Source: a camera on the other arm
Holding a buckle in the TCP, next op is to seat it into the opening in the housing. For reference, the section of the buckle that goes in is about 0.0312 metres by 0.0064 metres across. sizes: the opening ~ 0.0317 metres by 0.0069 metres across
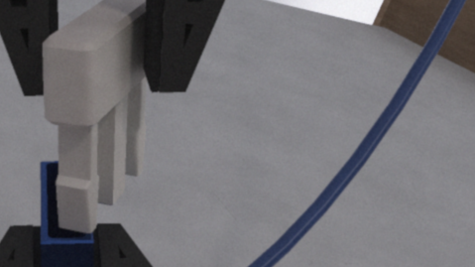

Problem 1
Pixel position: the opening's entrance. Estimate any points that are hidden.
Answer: (64, 197)
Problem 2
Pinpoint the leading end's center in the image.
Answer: (103, 197)
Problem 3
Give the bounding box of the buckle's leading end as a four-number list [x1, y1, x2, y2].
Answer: [57, 165, 143, 233]
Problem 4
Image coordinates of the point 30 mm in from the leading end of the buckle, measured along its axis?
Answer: (106, 42)
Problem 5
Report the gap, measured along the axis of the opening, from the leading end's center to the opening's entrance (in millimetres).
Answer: 0.7 mm
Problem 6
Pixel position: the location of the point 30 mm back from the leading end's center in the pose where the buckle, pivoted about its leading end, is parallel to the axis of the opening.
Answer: (106, 42)
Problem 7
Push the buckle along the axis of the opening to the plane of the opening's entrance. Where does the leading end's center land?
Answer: (103, 200)
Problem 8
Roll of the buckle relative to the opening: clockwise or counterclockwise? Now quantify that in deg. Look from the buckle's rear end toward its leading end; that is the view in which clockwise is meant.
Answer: clockwise, 25°
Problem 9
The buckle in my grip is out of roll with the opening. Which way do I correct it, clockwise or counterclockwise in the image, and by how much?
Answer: Counterclockwise, by 25°.
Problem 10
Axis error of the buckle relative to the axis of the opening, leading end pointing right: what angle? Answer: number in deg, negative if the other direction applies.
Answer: 0
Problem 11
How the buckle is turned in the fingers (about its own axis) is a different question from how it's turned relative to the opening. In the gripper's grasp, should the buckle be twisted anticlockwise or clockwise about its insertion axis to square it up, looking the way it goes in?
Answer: Anticlockwise
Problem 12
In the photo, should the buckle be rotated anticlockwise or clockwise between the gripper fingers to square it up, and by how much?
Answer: It should be rotated 25° anticlockwise between the fingers.
